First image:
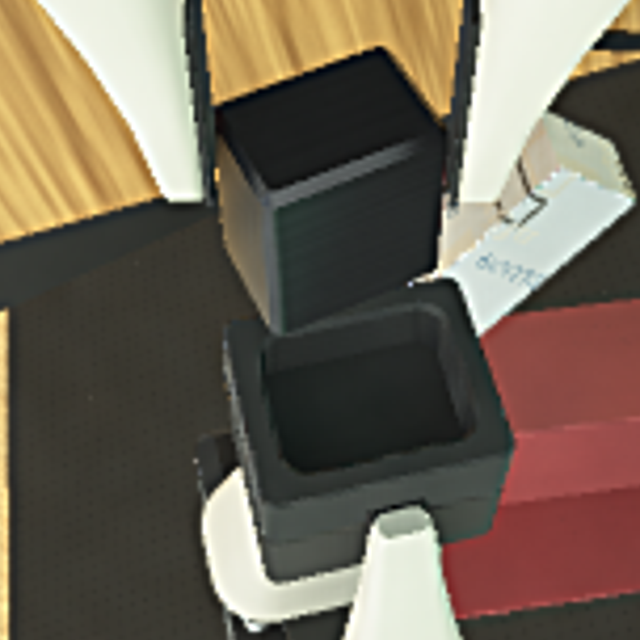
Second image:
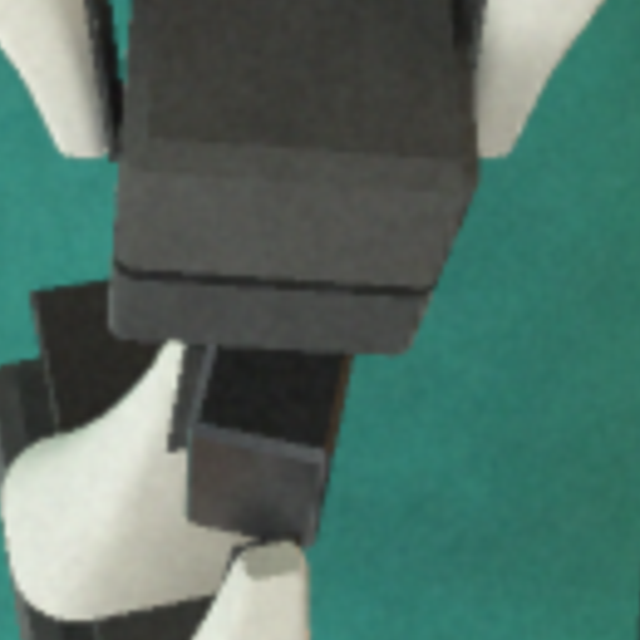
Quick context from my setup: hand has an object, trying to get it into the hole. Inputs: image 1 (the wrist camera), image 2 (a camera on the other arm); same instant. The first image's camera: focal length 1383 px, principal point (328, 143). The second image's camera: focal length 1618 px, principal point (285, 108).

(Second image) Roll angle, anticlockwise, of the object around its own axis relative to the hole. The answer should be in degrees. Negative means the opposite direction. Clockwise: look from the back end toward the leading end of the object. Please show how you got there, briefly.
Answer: Across its leading end, its midline runs from (218, 341) to (341, 367)
Matched to the hole, that would run from (216, 352) to (342, 356)
So it's rolled about 12° anticlockwise
Final answer: 12
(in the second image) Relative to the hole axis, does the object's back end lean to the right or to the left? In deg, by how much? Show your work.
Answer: Leading end at (279, 354)
20 mm back along its center line: (267, 451)
If it were straight, that would be at (254, 448)
The difference has a component of 14.1 px to the right
At about 10.31 px/mm, that's 14.1 / 10.31 = 1.4 mm
Its back end leans asin(1.4 / 20) = 4° that way, so its leading end points to the left
Final answer: 4° right
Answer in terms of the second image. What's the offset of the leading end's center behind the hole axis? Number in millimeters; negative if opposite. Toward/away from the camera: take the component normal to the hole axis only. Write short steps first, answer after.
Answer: The second image: leading end at (279, 354), hole at (262, 191)
The first image: leading end at (331, 258), hole at (365, 385)
Let g be the gap along the axis, d the offset away from the second image's camera, and s the offset to the right in the second image
s ≈ 4.5 mm
In the second image it looks 13.5 mm out along the axis: 0.55 g - 0.84 d + 0.03 s = 13.5
In the first image it looks 11.7 mm out along the axis: 0.45 g + 0.46 d + 0.76 s = 11.7
Solving: g = 20.8 mm, d = -2.3 mm
Final answer: -2.3
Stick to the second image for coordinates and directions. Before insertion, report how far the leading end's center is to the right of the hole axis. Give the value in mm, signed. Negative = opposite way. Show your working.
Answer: Leading end at (279, 354), hole at (262, 191)
Gap along the axis ≈ 20.7 mm
Pushed straight in, it lands at (313, 231)
Its miss has a component of 58.8 px to the right
Scale that way ≈ 12.94 px/mm
Offset = 58.8 / 12.94 = 4.5 mm
Final answer: 4.5
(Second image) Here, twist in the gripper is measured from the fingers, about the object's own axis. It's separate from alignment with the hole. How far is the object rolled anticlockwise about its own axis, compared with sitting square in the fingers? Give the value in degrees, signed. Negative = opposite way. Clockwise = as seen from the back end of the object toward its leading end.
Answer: 26
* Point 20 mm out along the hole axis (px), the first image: (374, 289)
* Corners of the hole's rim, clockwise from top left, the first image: (255, 340), (437, 302), (481, 431), (287, 475)
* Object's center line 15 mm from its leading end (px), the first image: (329, 160)
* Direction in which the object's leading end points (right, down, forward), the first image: [0.01, 0.65, 0.76]
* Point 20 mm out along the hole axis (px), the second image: (236, 314)
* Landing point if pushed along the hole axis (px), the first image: (327, 359)
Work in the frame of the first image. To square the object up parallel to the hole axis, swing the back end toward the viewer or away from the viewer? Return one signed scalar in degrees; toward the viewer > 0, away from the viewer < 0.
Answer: 3
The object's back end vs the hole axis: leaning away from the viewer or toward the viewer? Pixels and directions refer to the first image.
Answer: Away
